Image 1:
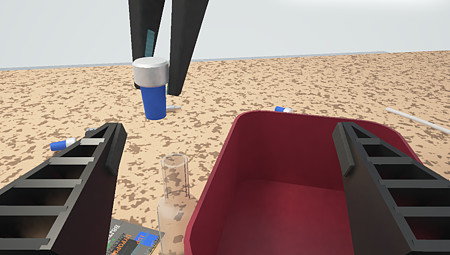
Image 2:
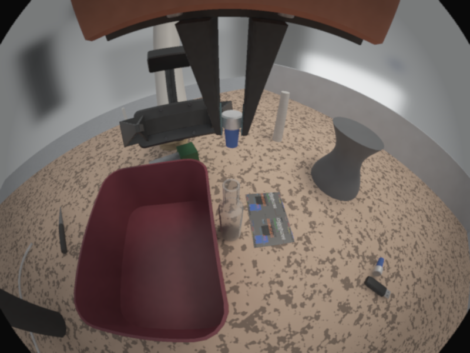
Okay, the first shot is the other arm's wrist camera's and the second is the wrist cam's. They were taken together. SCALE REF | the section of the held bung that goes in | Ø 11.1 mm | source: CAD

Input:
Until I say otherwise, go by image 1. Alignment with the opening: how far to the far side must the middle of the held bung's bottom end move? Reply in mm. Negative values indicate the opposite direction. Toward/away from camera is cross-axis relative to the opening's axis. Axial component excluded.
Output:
+10.3

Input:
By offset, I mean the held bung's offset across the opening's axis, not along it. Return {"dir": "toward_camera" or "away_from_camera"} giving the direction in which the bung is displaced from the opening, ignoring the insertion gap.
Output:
{"dir": "toward_camera"}

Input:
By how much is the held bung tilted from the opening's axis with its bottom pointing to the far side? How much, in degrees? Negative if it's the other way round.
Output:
+1

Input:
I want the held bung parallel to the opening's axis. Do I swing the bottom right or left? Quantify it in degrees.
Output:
0 deg

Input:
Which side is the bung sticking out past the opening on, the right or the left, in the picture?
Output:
left

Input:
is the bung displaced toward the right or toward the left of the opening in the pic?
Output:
toward the left
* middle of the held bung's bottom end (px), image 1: [156, 115]
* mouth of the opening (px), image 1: [174, 159]
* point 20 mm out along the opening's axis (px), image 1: [172, 128]
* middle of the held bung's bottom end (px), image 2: [231, 144]
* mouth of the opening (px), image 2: [231, 184]
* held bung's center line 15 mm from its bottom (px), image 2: [231, 127]
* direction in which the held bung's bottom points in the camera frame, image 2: [-0.02, 0.72, 0.69]
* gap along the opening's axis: 32.3 mm
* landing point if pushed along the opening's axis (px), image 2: [231, 174]
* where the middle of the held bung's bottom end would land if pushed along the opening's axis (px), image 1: [161, 171]

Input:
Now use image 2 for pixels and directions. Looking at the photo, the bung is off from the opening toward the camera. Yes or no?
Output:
No

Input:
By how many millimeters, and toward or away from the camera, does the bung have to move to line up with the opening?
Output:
12.7 mm toward the camera.
